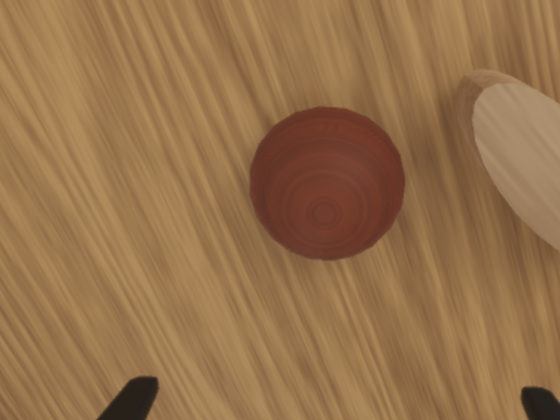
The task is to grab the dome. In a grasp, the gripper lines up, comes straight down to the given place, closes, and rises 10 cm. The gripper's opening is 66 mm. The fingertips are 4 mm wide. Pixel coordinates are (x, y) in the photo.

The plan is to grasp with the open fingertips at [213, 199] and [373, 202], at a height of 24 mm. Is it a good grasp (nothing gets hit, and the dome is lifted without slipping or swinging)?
No
